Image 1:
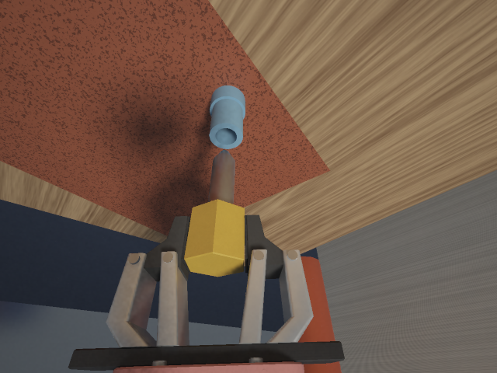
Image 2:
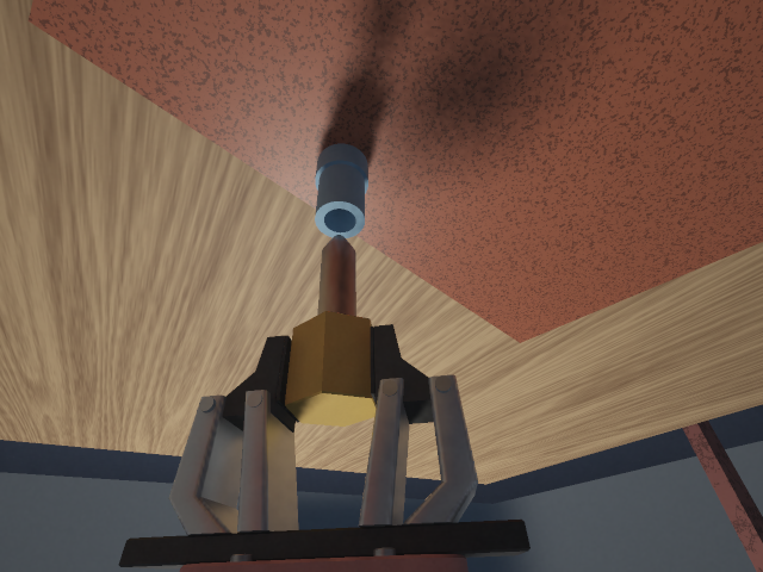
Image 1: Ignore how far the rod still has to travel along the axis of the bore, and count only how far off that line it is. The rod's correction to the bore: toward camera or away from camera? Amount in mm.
Toward camera, 2 mm.
